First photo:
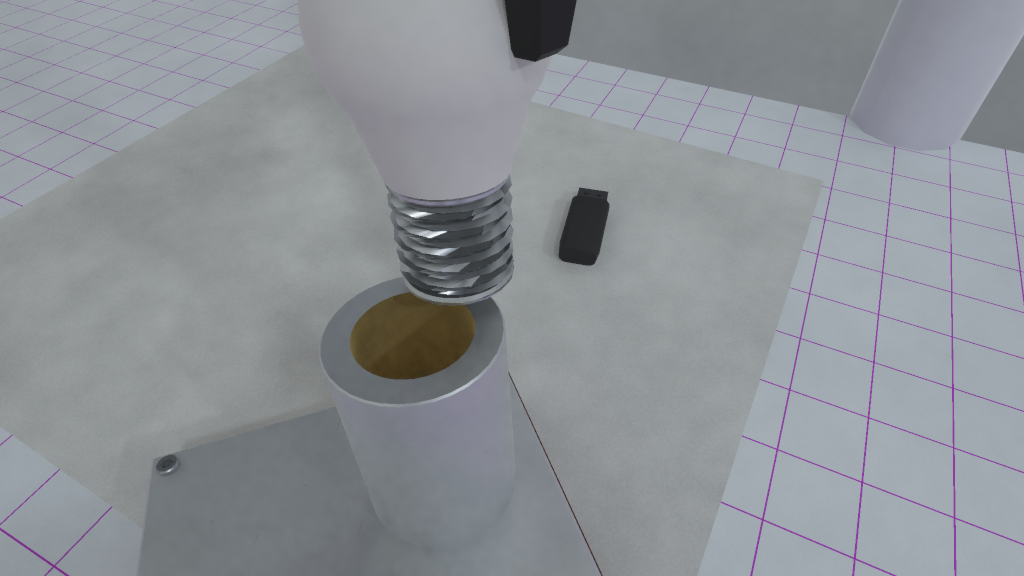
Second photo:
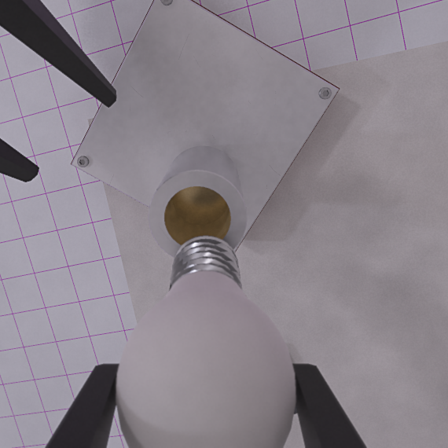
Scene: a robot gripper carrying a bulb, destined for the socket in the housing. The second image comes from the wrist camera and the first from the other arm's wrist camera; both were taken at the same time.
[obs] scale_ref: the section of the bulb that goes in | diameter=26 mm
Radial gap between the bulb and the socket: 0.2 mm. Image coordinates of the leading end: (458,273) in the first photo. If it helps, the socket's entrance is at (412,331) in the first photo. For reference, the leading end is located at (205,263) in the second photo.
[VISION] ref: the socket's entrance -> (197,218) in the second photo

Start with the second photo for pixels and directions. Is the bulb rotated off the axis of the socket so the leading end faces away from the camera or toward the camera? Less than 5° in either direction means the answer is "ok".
ok
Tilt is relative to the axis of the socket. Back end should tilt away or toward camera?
toward
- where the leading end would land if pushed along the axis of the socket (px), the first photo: (460,283)
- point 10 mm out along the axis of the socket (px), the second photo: (195,228)
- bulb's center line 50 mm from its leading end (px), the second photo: (205,366)
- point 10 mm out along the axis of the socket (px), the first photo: (405,296)
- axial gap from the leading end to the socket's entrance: 2.9 mm
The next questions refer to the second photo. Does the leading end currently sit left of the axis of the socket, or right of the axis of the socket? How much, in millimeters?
right, 5.0 mm
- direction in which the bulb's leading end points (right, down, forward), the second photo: [0.00, -0.24, 0.97]
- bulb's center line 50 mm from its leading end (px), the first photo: (433,44)
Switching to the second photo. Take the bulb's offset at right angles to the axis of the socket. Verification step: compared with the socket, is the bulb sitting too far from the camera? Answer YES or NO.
YES
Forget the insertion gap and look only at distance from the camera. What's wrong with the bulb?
Too far from the camera.
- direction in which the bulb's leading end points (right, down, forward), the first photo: [0.04, 0.80, 0.60]
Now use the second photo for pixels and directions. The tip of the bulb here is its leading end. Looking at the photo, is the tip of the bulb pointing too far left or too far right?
It's pointing too far left.
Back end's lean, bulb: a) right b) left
a
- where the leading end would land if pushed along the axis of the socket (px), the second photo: (206,259)
